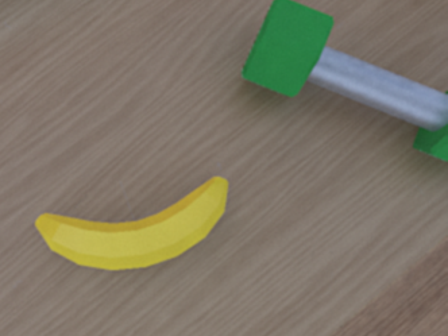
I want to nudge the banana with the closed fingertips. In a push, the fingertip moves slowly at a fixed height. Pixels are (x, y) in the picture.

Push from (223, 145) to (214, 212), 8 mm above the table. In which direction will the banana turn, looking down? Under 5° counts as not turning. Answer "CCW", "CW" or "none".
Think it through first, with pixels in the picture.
In the picture, it goes mostly down.
The center of mass is at (138, 232).
The push's line passes right of the center of mass.
Pushing down, right of the center of mass, turns it clockwise.
Answer: CW
